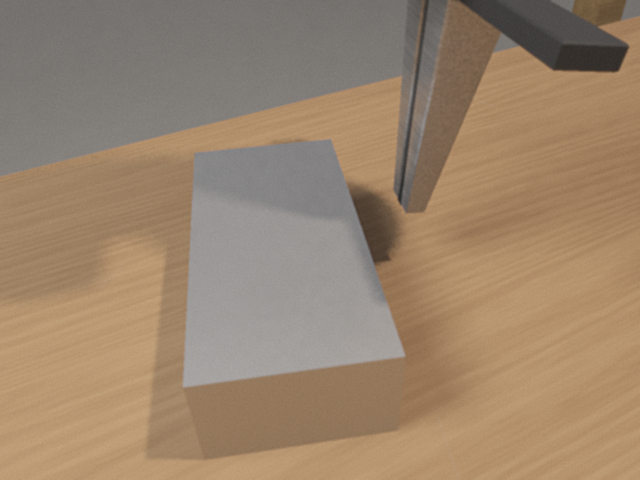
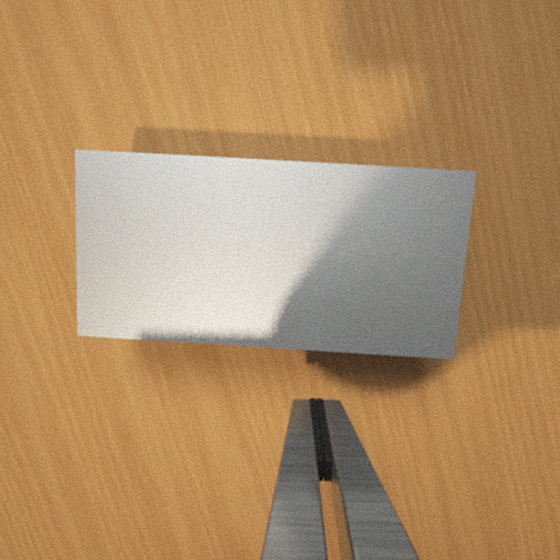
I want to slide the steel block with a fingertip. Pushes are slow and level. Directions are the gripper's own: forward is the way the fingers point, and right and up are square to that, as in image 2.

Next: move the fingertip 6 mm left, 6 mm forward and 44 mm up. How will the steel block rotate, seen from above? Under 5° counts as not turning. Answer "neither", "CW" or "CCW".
CCW

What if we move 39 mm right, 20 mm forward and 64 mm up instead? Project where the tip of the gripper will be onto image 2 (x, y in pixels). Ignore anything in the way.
(430, 208)

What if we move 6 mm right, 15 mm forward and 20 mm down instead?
(327, 429)

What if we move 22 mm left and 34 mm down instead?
(252, 488)

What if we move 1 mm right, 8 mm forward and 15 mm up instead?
(319, 355)
